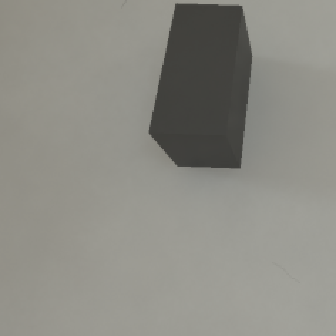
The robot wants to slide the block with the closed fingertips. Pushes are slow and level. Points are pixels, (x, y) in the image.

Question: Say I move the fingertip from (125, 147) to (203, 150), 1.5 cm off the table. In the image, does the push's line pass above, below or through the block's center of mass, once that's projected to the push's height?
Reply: Below it

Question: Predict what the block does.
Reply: It slides, and turns counterclockwise by about 30° (seen from above).
